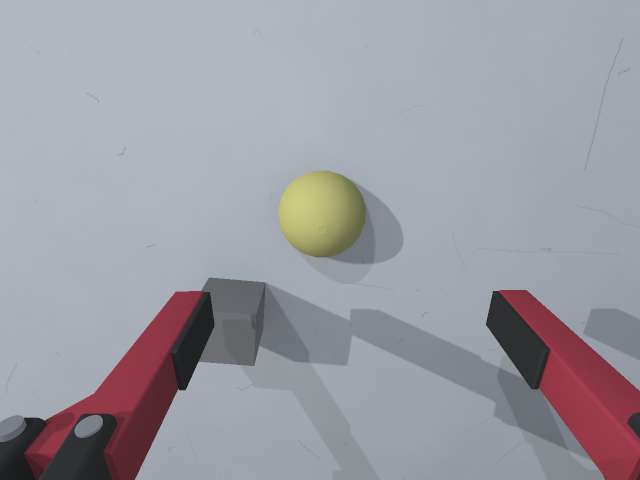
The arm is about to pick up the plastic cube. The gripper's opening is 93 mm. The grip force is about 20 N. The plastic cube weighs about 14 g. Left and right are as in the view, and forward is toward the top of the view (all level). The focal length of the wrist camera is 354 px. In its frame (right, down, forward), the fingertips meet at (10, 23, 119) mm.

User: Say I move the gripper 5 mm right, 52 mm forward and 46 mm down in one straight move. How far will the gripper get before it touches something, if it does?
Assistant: About 59 mm

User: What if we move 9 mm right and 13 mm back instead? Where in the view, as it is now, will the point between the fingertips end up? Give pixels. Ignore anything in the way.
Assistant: (375, 339)
